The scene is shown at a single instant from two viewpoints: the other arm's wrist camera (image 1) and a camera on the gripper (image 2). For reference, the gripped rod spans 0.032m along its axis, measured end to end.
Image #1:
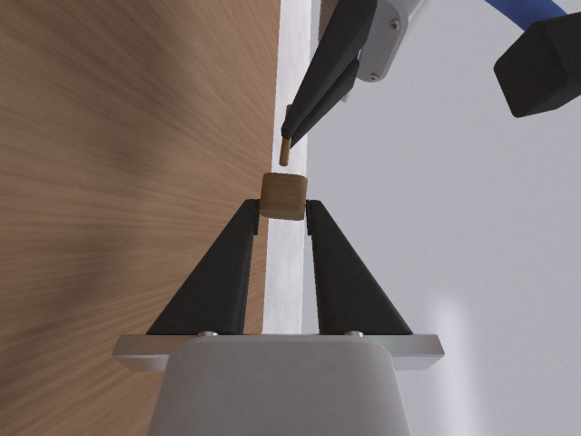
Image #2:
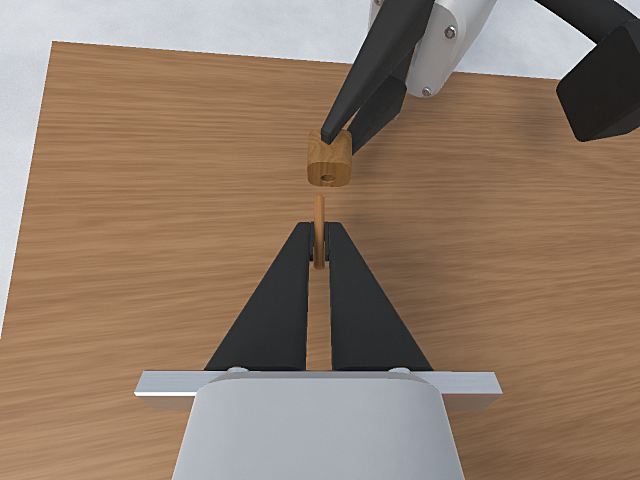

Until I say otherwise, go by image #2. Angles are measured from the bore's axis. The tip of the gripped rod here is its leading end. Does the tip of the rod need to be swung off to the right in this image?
Yes.
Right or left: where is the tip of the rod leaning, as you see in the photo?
left
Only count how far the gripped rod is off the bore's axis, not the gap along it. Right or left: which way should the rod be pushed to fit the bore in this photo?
It should be pushed to the right.
